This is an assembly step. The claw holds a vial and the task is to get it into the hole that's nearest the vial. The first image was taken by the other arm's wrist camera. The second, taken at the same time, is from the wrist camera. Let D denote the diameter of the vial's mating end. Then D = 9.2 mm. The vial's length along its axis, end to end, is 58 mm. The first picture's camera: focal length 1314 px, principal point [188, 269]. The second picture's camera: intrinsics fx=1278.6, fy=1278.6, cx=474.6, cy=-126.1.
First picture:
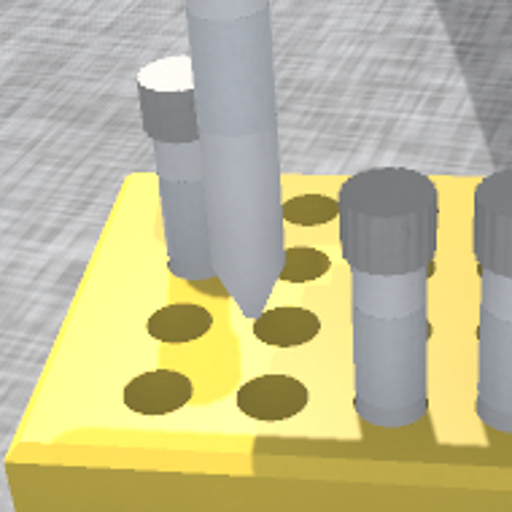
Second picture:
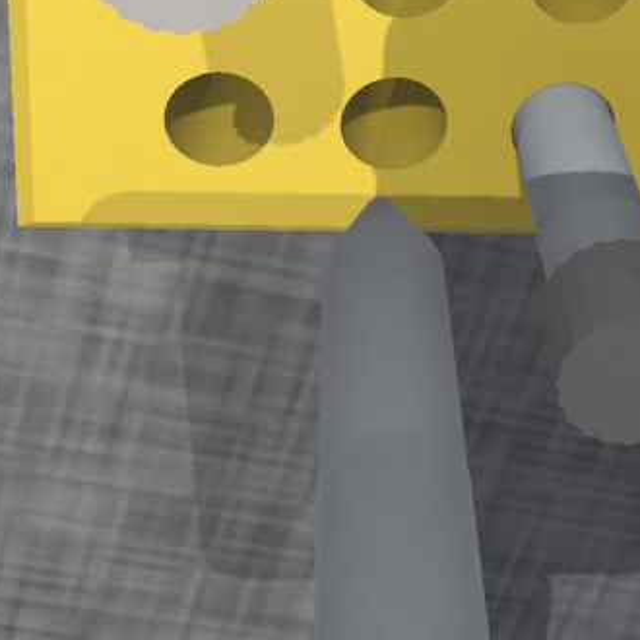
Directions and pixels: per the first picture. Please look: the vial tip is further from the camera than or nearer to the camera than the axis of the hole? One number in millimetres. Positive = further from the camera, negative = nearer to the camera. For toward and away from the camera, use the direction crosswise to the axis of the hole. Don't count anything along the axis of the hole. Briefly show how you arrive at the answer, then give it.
The first picture: tip at [253, 314], hole at [272, 397]
The second picture: tip at [379, 209], hole at [394, 124]
Let g be the gap along the axis, d the offset away from the first picture's camera, and s the offset to the right in the first picture
s ≈ -1.6 mm
In the first picture it looks 10.7 mm out along the axis: 0.77 g + 0.64 d = 10.7
In the second picture it looks 6.6 mm out along the axis: 0.53 g - 0.85 d - 0.05 s = 6.6
Solving: g = 13.4 mm, d = 0.7 mm
Final answer: +0.7
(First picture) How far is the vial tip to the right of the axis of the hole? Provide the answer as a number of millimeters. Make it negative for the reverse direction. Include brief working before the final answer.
Tip at [253, 314], hole at [272, 397]
Gap along the axis ≈ 13.4 mm
Pushed straight in, it lands at [260, 395]
Its miss has a component of 11.8 px to the left
Scale that way ≈ 7.5 px/mm
Offset = 11.8 / 7.5 = 1.6 mm
Final answer: -1.6
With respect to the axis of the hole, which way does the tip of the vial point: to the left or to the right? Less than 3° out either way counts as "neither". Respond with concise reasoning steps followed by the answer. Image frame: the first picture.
Tip at [253, 314]
30 mm back along its center line: [235, 105]
If it were straight, that would be at [234, 105]
The difference has a component of 1.0 px to the right
At about 8.69 px/mm, that's 1.0 / 8.69 = 0.1 mm
Its rear end leans asin(0.1 / 30) = 0° that way
Final answer: neither
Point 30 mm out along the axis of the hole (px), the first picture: [256, 205]
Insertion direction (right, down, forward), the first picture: [0.10, 0.82, 0.56]
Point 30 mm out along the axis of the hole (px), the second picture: [409, 356]
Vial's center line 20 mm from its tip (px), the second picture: [388, 388]
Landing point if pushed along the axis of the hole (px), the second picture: [375, 120]
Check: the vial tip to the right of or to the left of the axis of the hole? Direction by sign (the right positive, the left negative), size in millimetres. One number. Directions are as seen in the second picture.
-1.6
